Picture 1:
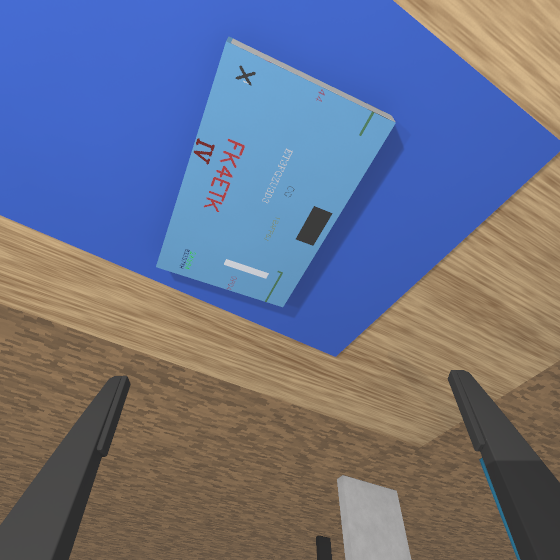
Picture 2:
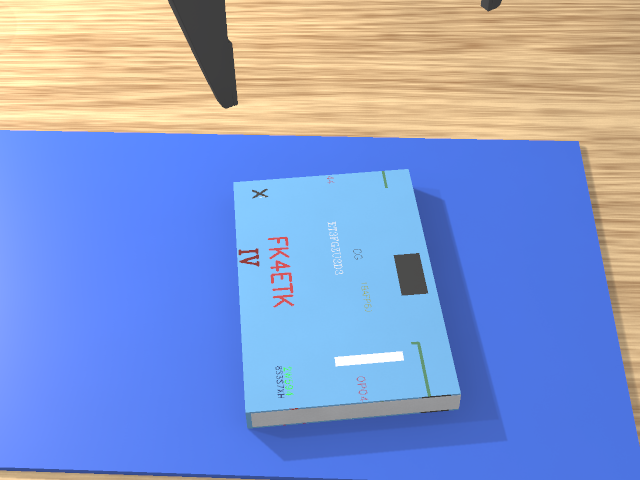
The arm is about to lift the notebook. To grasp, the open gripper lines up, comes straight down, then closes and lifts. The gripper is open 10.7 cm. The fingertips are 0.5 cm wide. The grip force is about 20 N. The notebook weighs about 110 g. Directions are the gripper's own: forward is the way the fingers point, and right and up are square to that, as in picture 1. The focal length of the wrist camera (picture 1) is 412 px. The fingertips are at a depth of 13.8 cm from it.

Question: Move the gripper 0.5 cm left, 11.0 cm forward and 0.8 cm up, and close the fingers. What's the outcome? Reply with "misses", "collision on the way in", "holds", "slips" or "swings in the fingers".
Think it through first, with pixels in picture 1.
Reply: Open fingertips: (174, 198) and (376, 193)
Their height above the table: 1.7 cm
Way in: clear.
Between the pads: nothing. They close 0.5 cm short of it.
Answer: misses

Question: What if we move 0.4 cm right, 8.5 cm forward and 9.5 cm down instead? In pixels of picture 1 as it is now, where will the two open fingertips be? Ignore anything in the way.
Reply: (210, 359) and (376, 356)

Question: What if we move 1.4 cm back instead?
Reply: (116, 417) and (463, 412)

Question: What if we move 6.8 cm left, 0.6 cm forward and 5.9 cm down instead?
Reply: (16, 451) and (257, 448)

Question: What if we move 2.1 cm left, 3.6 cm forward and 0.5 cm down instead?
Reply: (107, 314) and (367, 309)
